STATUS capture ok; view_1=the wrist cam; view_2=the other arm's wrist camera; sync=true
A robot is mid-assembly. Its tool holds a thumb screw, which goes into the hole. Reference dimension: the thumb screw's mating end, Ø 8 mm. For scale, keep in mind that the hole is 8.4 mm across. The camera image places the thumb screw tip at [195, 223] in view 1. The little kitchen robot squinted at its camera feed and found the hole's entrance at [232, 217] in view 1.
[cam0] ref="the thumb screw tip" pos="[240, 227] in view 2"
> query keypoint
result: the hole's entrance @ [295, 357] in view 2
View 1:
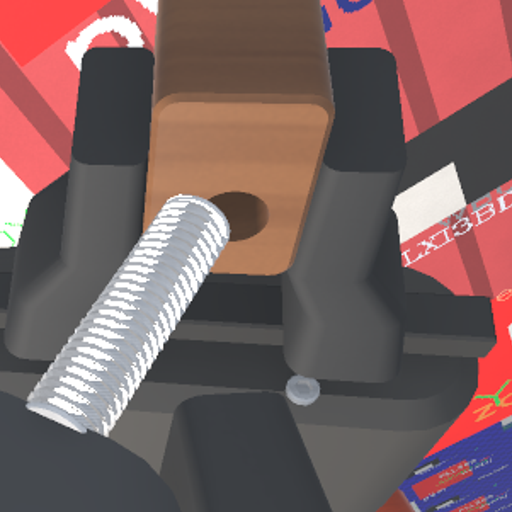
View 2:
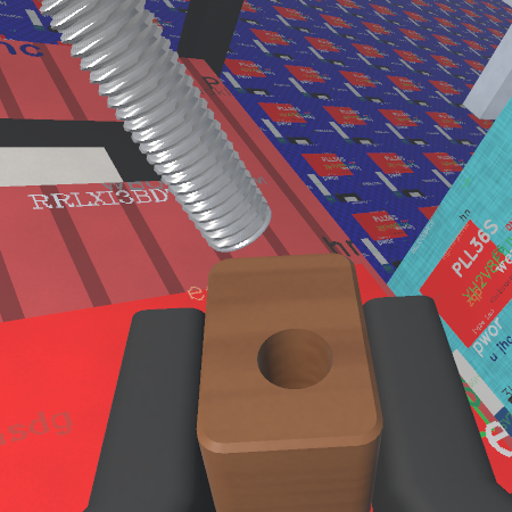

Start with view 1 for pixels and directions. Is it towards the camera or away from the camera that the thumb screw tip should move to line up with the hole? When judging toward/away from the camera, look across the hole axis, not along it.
away
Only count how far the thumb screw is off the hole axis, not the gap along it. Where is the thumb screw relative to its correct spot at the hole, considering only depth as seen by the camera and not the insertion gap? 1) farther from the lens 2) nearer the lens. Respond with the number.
2
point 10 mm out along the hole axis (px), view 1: [234, 279]
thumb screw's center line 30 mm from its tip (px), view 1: [59, 429]
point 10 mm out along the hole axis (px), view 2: [292, 294]
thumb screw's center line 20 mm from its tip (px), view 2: [135, 68]
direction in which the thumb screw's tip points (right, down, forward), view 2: [0.42, 0.67, 0.62]
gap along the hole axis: 11.0 mm
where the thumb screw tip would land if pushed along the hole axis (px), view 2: [248, 296]
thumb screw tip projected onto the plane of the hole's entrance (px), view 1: [196, 154]
